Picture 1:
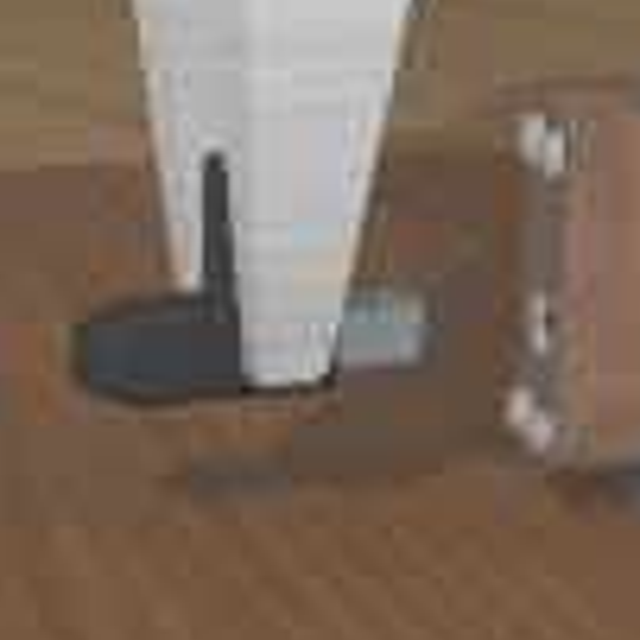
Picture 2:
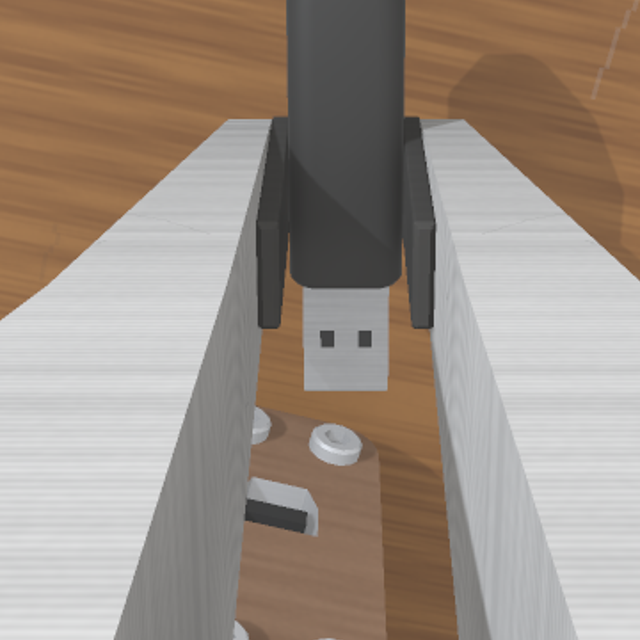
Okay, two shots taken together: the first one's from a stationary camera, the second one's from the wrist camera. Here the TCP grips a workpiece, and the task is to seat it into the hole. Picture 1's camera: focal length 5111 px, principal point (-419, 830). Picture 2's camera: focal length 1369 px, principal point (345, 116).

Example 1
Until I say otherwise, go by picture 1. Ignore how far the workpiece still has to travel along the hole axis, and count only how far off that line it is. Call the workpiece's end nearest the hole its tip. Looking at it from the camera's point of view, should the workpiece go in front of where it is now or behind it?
front
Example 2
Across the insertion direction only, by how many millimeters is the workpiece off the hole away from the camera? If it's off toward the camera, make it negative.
+3 mm
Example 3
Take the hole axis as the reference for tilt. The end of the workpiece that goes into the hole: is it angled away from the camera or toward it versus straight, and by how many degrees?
Away from the camera, 14°
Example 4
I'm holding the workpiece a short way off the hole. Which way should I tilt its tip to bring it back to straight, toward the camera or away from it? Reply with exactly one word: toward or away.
toward
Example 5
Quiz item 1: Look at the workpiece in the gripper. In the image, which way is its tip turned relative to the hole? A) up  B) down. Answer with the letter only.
A
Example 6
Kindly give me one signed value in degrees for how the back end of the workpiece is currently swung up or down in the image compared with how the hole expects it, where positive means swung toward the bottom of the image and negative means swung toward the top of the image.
+3°
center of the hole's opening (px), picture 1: (541, 326)
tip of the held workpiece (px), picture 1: (408, 326)
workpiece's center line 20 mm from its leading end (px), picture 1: (264, 340)
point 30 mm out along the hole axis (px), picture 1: (304, 333)
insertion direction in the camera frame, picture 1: [1.00, -0.03, 0.05]
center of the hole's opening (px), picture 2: (278, 504)
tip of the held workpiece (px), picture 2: (345, 373)
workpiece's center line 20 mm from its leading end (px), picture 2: (345, 183)
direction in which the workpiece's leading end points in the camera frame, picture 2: [0.00, 0.95, 0.32]
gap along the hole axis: 16 mm
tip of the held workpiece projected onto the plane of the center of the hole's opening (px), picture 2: (305, 509)
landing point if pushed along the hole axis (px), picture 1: (535, 322)
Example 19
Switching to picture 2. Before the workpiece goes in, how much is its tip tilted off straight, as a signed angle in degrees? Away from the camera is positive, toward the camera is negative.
+2°
